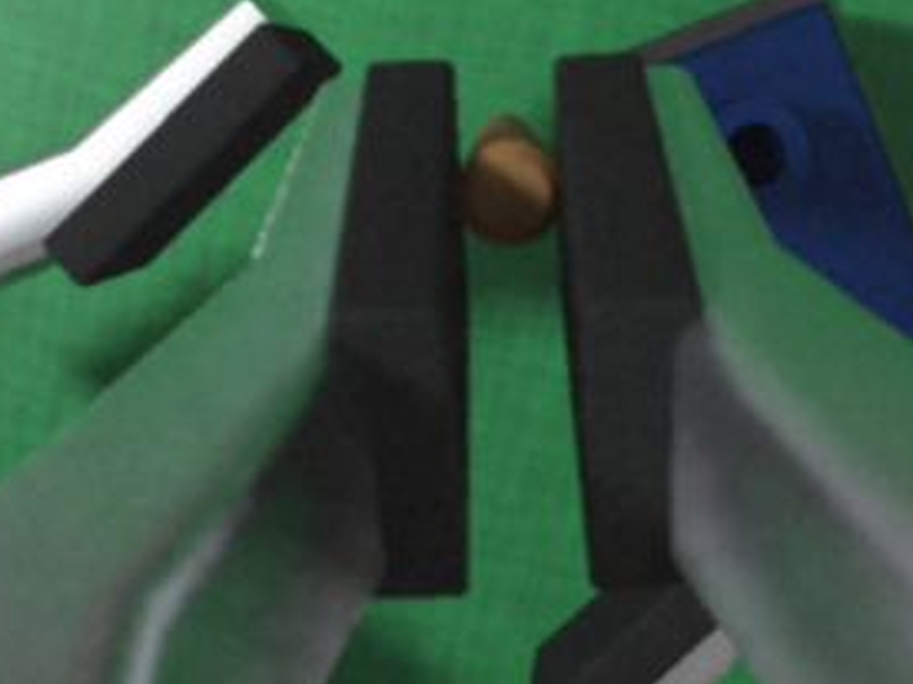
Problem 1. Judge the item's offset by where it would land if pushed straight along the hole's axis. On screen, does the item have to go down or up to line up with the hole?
Down
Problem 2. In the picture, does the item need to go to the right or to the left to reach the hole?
It needs to go to the right.
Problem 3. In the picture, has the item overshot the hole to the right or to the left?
It has overshot to the left.
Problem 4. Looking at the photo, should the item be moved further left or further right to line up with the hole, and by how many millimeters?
Further right, 29.8 mm
